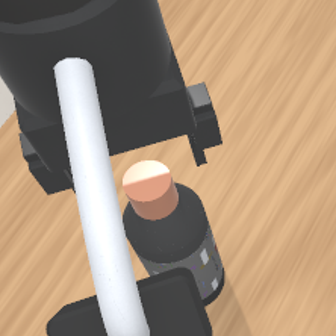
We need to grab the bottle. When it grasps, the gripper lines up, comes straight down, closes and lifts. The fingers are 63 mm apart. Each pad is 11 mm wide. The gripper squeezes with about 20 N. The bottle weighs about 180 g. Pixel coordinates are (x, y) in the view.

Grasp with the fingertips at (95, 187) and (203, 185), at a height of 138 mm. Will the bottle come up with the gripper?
Yes
